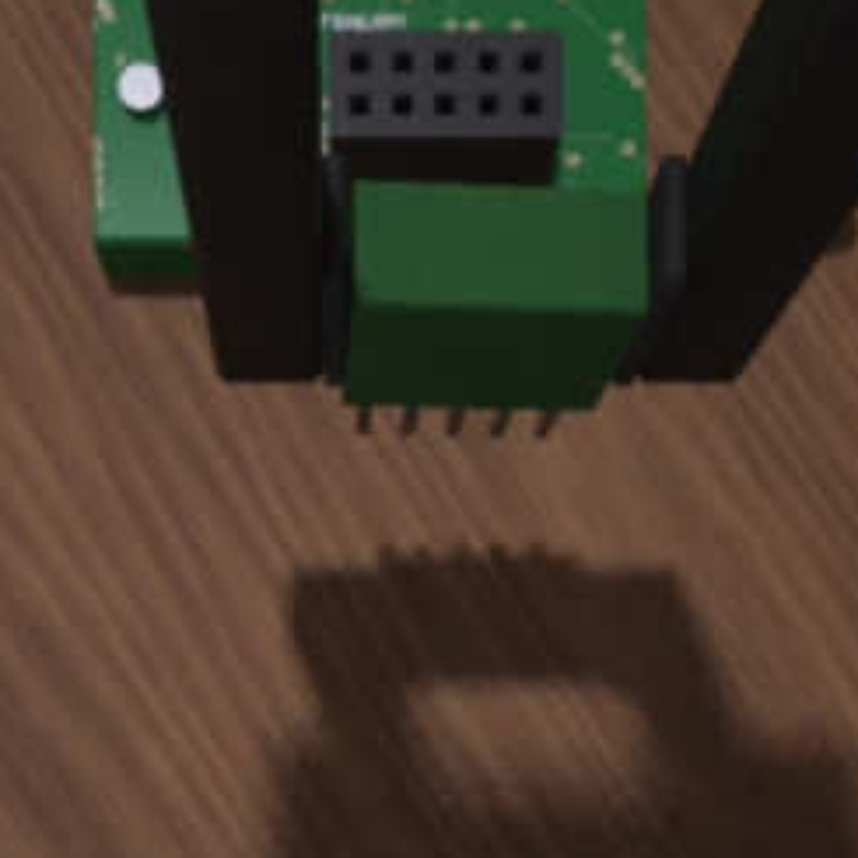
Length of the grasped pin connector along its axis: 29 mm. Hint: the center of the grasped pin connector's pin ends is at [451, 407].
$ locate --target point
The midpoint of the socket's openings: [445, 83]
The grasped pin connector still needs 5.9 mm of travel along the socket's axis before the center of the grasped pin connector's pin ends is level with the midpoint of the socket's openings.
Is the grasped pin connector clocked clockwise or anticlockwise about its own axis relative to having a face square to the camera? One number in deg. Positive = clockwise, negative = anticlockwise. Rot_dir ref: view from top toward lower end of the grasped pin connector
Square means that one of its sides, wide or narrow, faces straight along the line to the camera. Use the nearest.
-17
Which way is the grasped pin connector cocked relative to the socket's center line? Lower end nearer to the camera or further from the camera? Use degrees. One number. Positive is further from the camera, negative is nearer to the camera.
-1
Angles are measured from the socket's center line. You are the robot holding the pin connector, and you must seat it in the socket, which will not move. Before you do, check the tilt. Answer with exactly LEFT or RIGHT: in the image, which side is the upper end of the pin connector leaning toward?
RIGHT
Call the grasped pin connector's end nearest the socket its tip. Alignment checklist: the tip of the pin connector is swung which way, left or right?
left
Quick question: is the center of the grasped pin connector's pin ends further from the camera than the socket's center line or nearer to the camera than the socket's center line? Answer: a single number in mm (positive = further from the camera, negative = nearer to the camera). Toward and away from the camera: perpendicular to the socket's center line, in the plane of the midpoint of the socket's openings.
-40.7
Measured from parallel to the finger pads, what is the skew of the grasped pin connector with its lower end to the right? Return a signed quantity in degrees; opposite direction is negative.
-3
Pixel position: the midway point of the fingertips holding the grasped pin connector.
[477, 333]
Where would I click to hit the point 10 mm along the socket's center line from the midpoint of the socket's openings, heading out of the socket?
[454, 13]
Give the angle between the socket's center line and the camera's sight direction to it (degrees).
37
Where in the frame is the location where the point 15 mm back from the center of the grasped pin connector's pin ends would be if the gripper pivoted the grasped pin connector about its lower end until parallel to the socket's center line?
[466, 335]
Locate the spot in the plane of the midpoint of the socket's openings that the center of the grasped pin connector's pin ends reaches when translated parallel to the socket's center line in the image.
[446, 431]
